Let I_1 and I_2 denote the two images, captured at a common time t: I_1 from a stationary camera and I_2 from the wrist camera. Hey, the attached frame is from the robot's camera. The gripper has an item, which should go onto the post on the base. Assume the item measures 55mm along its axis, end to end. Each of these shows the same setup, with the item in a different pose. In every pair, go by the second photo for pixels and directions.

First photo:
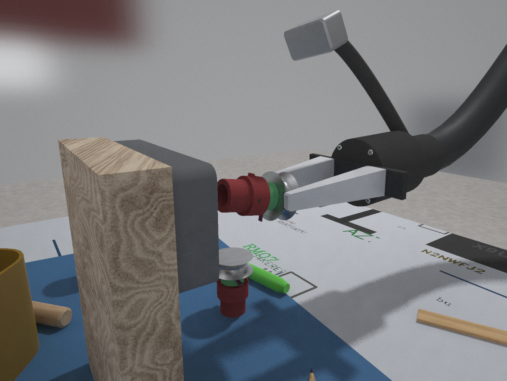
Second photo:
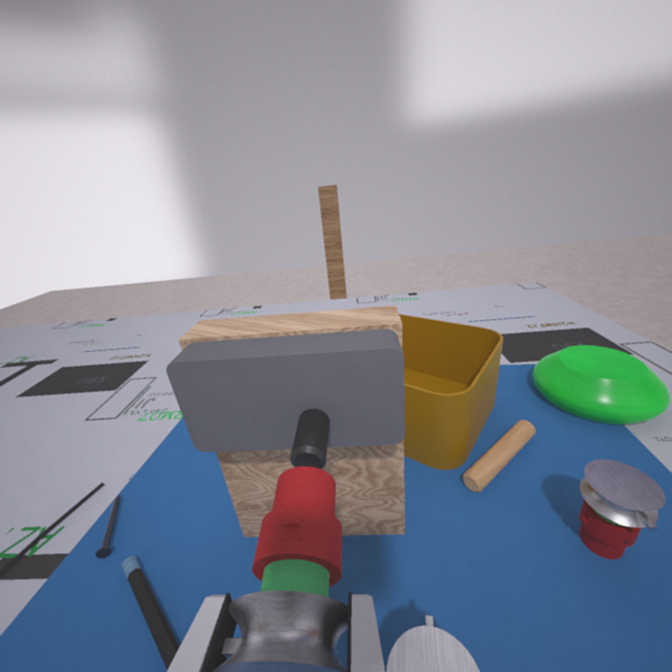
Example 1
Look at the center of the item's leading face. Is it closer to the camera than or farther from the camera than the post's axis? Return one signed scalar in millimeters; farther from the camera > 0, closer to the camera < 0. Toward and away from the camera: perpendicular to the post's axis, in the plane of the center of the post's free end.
-1.5
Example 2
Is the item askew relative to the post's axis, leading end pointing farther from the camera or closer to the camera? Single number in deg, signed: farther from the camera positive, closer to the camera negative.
-9
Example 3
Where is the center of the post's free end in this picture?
(307, 463)

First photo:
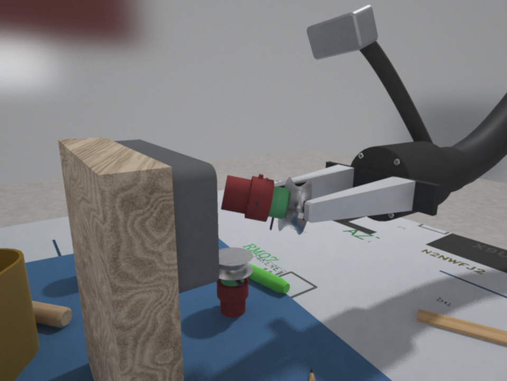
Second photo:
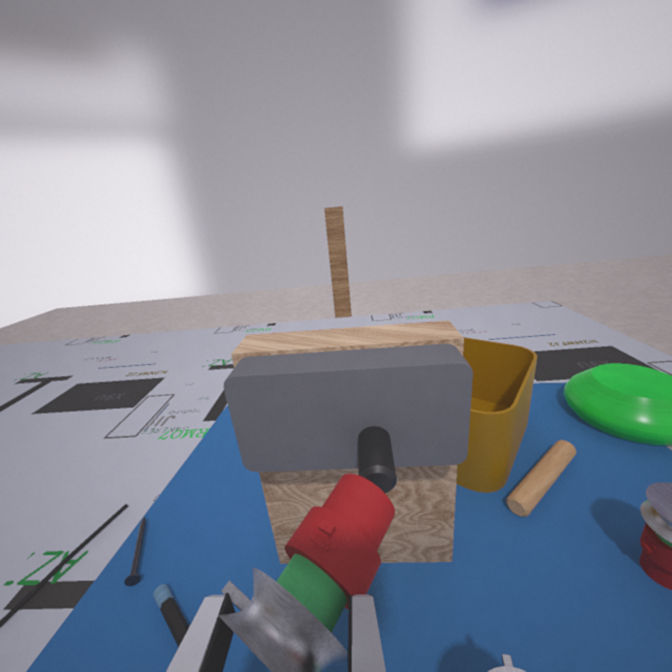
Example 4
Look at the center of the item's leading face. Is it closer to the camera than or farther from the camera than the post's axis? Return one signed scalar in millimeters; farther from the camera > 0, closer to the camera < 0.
-5.2
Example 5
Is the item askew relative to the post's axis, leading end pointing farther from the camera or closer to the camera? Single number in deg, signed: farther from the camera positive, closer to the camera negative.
-14
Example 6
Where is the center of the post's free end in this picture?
(377, 484)

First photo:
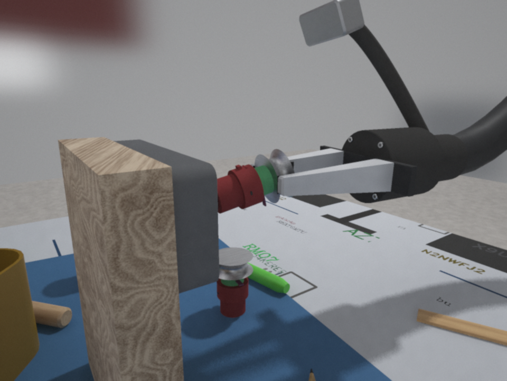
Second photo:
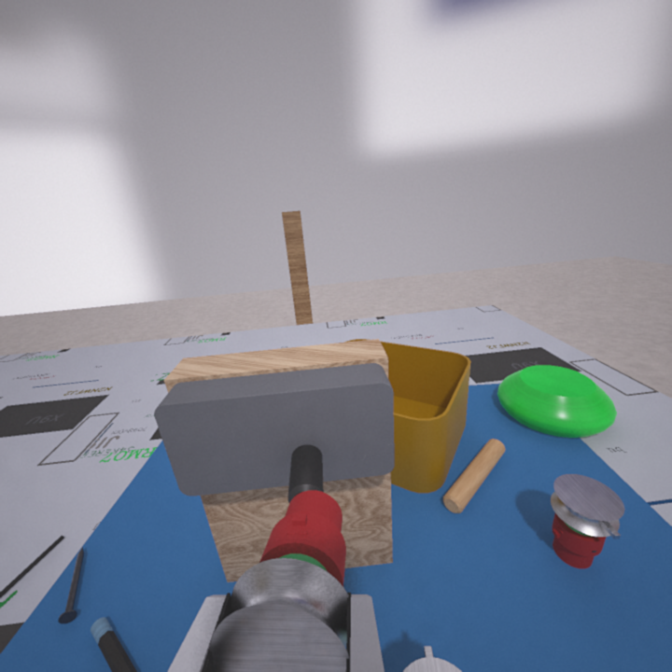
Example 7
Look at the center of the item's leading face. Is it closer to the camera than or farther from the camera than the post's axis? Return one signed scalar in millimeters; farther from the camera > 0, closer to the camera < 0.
-0.2
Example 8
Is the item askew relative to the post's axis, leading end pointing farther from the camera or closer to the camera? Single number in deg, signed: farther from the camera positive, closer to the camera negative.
12
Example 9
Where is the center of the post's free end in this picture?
(305, 501)

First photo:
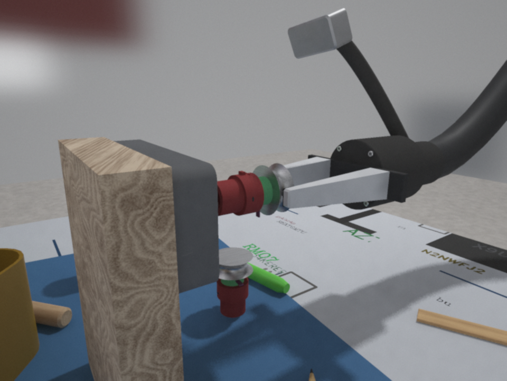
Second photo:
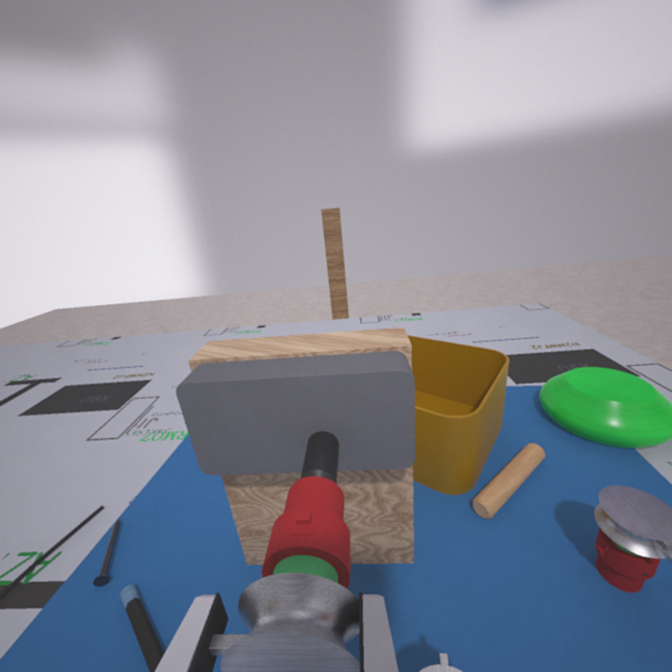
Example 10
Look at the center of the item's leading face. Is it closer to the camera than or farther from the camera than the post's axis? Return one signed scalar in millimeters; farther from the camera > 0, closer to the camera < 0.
-0.1
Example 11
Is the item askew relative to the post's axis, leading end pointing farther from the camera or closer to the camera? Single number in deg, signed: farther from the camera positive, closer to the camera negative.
0
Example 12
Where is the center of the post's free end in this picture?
(317, 488)

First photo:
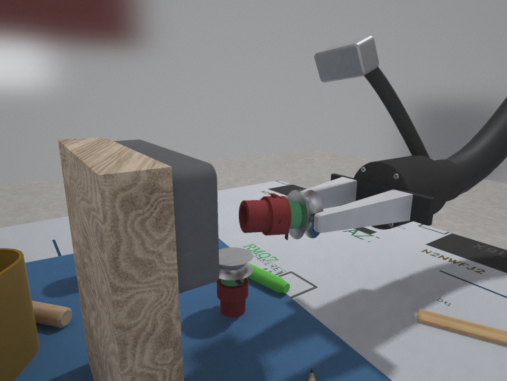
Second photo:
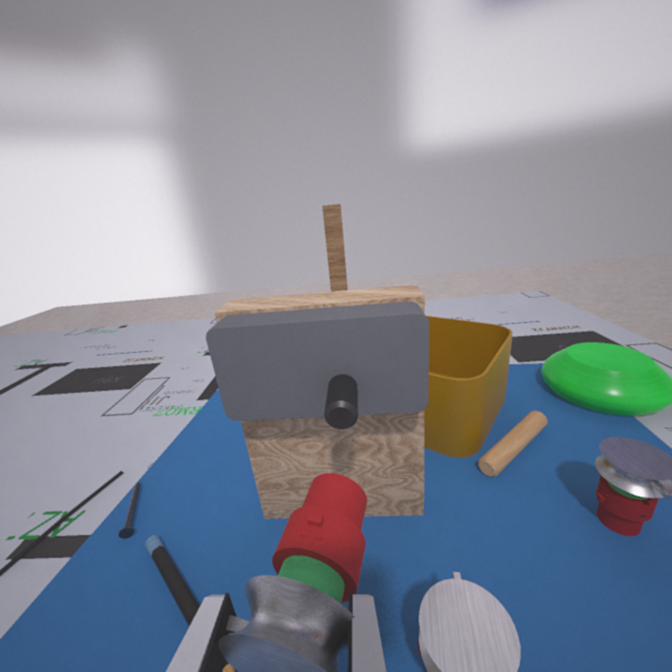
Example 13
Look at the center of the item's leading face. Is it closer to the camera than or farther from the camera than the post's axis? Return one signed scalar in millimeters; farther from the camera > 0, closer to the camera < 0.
16.4
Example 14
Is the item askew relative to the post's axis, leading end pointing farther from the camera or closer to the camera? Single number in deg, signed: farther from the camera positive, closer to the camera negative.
-7
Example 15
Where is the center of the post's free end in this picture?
(340, 418)

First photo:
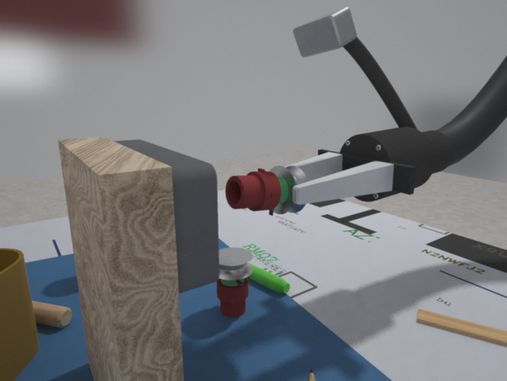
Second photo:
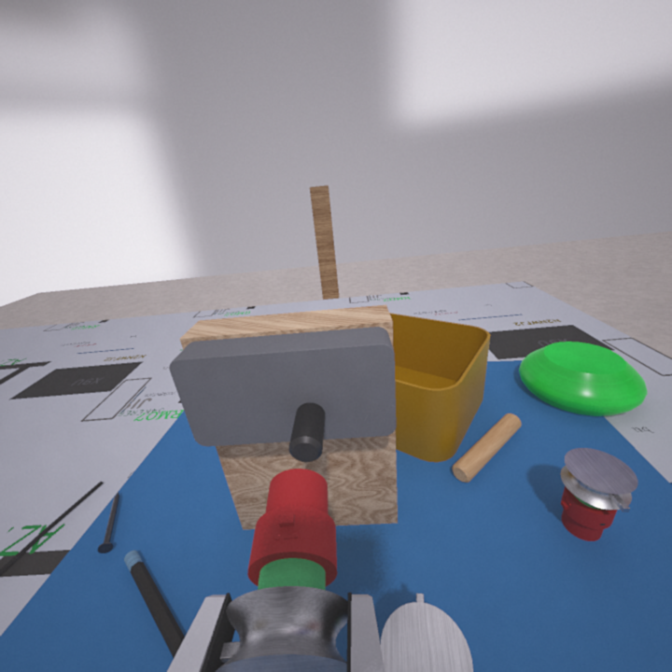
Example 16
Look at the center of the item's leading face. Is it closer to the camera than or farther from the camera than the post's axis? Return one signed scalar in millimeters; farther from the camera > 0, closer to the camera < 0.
-2.3
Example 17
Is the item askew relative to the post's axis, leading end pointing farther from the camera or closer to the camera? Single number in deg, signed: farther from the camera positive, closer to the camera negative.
-6
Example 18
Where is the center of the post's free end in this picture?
(305, 452)
